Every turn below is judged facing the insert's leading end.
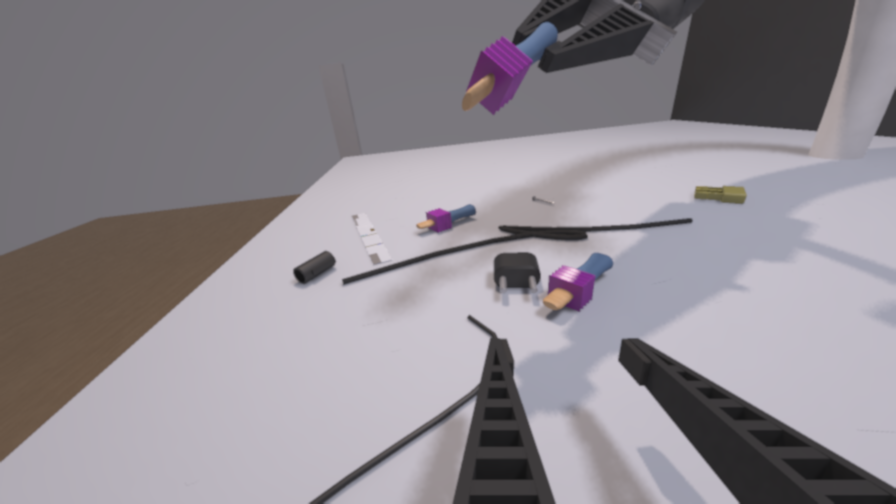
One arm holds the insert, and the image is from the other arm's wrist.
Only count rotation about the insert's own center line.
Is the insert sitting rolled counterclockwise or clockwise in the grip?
clockwise
